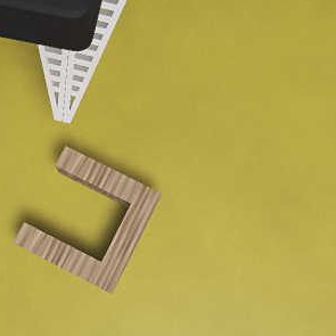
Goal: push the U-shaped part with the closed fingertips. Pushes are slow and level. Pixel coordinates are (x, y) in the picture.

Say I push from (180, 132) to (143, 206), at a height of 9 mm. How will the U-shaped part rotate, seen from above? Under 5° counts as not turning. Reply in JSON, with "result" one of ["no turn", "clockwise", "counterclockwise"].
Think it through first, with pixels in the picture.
In the picture, it goes mostly down.
The center of mass is at (97, 224).
The push's line passes right of the center of mass.
Pushing down, right of the center of mass, turns it clockwise.
Answer: {"result": "clockwise"}
